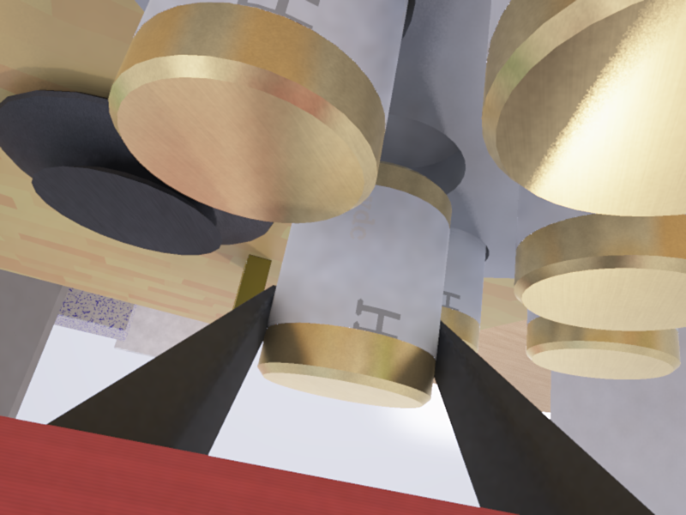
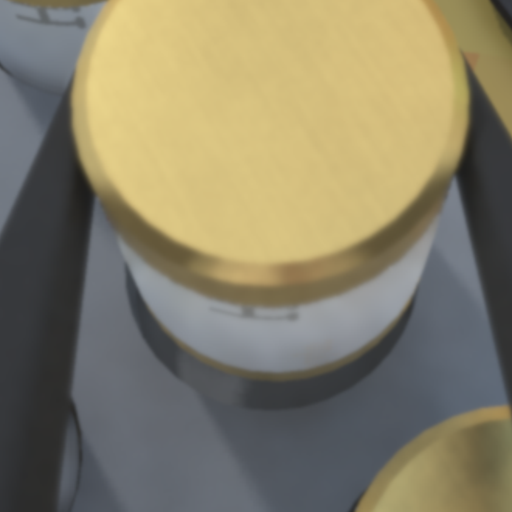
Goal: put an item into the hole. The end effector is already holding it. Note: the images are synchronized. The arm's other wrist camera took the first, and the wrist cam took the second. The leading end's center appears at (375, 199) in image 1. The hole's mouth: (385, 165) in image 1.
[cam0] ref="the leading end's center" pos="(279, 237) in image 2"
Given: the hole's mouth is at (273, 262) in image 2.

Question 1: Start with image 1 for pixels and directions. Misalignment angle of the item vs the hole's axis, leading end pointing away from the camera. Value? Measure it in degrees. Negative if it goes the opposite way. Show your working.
If it were straight, the item would be seen about 61° from end-on
It's seen about 61° from end-on
Its rear end leans 61 - 61 = 0°
=> 0
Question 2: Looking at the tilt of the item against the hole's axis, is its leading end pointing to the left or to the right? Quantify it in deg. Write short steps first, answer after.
Leading end at (375, 199)
50 mm back along its center line: (348, 355)
If it were straight, that would be at (348, 356)
The difference has a component of 0.4 px to the left
At about 3.6 px/mm, that's 0.4 / 3.6 = 0.1 mm
Its rear end leans asin(0.1 / 50) = 0° that way
=> 0°
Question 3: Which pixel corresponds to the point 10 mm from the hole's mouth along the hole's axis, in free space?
(381, 192)
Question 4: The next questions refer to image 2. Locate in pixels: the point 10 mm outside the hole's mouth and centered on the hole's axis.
(272, 245)
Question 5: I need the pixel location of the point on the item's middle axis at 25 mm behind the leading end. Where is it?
(276, 185)
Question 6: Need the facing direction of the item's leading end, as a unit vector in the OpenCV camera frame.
[-0.04, 0.37, 0.93]
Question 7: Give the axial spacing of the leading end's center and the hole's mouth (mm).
12.8
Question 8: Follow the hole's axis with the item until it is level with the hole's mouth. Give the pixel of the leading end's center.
(280, 260)
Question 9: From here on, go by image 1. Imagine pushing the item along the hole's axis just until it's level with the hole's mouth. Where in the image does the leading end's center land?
(381, 165)
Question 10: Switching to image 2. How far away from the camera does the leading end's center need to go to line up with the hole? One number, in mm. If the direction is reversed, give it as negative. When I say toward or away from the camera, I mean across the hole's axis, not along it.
-0.3
